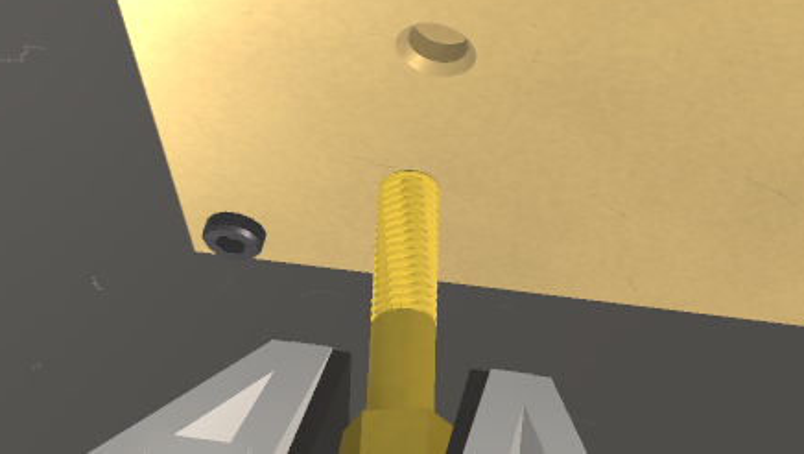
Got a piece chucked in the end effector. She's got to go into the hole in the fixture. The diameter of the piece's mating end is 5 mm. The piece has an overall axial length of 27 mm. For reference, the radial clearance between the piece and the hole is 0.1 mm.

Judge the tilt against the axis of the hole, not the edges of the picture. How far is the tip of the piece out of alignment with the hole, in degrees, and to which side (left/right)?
10 degrees, left

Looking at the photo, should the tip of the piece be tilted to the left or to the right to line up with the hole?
To the right.

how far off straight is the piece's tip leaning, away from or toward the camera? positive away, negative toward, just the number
+4°

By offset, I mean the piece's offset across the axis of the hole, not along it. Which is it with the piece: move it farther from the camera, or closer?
Move it closer to the camera, 2.9 mm.

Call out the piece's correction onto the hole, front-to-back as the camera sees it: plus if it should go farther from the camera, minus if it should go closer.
-2.9 mm

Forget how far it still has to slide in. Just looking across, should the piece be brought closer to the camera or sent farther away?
closer

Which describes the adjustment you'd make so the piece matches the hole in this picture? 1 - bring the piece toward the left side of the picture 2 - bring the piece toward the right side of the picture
1

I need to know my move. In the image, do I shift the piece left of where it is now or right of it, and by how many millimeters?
Left of it, 0.8 mm

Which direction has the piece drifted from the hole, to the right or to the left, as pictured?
It has drifted to the right.
